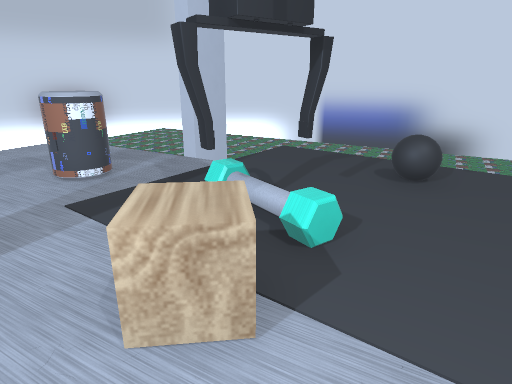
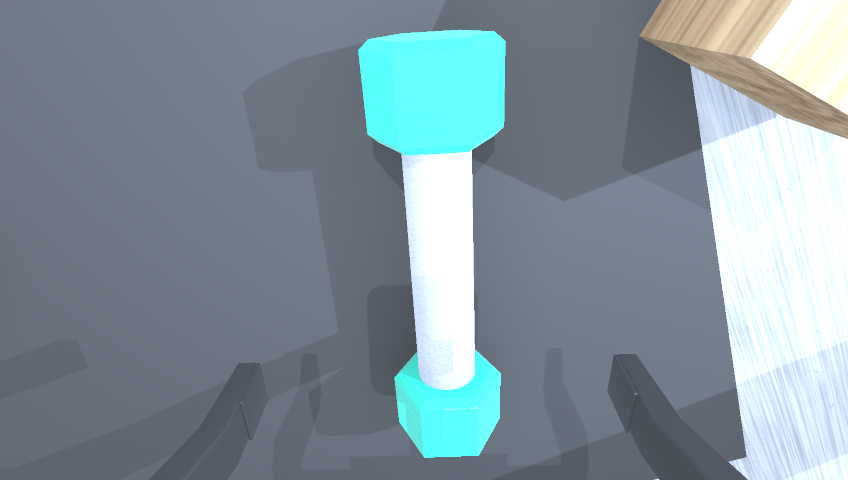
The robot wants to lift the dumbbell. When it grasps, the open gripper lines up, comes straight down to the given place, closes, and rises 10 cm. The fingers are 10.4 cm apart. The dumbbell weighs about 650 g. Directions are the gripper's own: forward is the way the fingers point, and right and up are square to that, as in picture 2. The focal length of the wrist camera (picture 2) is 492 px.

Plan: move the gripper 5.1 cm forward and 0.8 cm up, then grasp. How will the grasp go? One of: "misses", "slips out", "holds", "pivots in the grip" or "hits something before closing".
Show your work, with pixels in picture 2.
Open fingertips: [300, 272] and [569, 264]
Their height above the table: 1.8 cm
Way in: clear.
The fingers overlap it by 1.4 cm from their tips.
Width at the pads: 2.4 cm
Once gripped, the pads press on it head-on.
Weight: about 650 g
Center of mass: [442, 268], 0.1 cm horizontally from the middle of where it's gripped
The pads can hold that.
Answer: holds
